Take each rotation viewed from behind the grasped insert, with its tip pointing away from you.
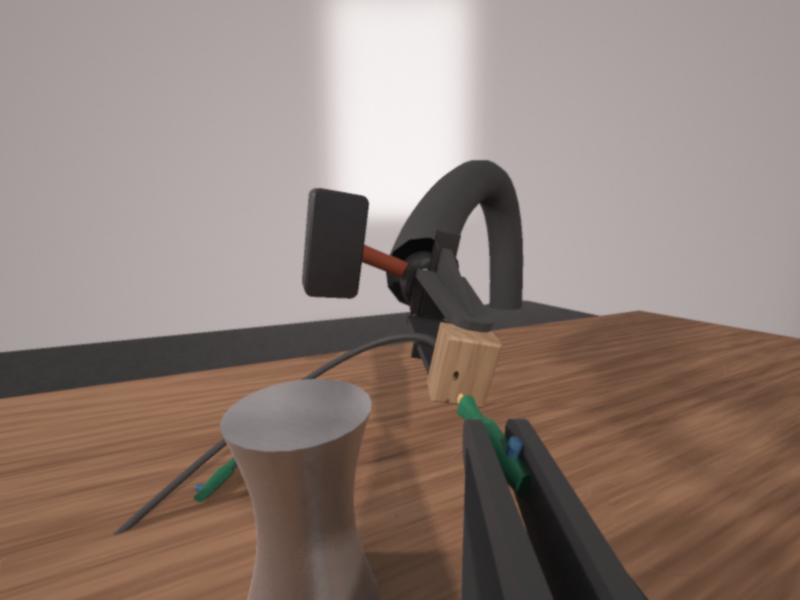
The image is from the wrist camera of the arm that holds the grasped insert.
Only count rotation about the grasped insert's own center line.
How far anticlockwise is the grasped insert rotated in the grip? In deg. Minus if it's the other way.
-15
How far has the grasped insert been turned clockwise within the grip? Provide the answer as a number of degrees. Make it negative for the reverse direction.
15
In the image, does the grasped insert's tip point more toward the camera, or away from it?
Away
